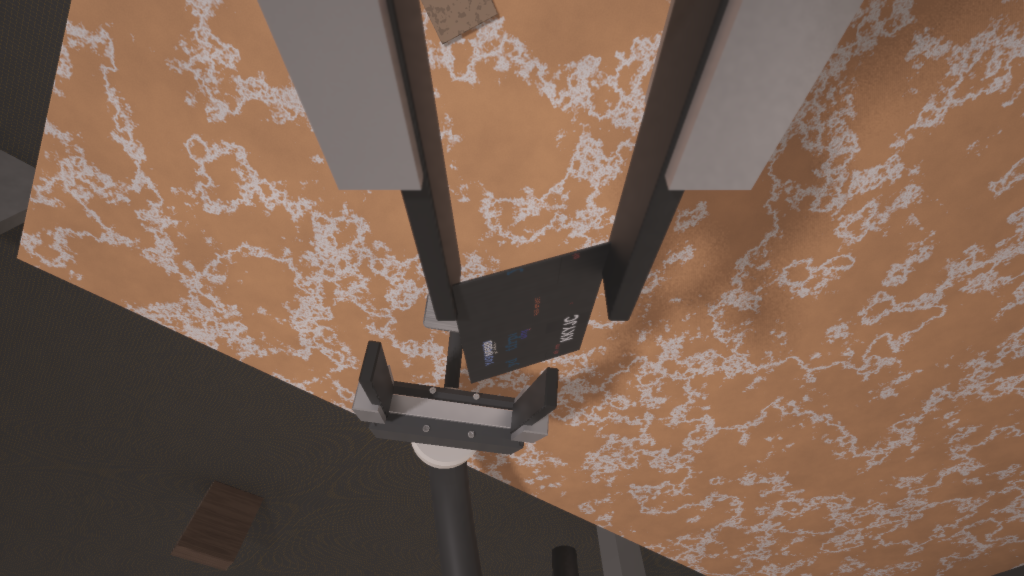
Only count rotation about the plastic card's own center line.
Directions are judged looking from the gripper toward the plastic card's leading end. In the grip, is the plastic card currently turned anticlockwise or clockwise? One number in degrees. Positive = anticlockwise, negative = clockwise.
18
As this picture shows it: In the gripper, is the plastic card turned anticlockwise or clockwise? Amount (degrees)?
Anticlockwise, 18 deg
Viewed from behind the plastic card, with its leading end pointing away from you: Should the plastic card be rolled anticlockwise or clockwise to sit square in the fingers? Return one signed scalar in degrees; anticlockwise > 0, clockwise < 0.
-18
